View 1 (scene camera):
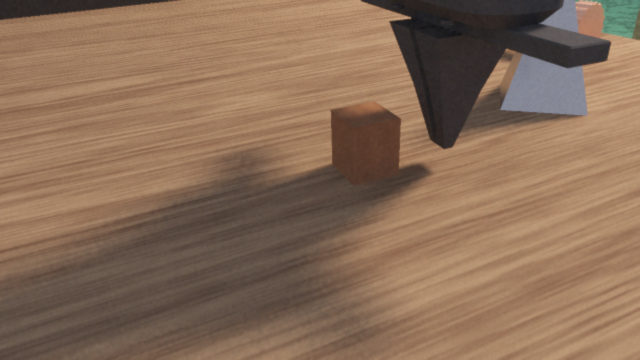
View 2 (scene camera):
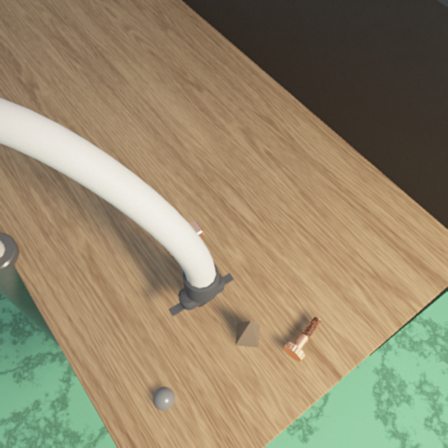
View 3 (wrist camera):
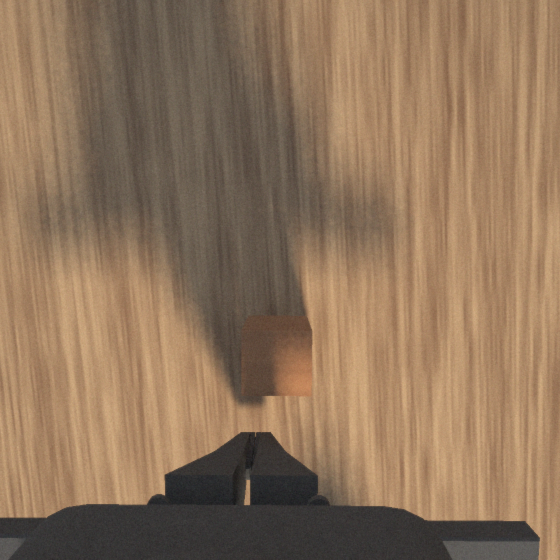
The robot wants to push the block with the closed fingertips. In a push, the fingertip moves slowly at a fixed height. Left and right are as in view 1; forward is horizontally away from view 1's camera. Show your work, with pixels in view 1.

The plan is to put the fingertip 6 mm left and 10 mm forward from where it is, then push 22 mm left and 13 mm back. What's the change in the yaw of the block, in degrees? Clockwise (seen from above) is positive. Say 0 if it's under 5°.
Center of mass: [364, 142]
Path: [422, 134] to [376, 148]
The line of the push goes through the center of mass.
That leaves almost no lever to turn it.
Answer: 0
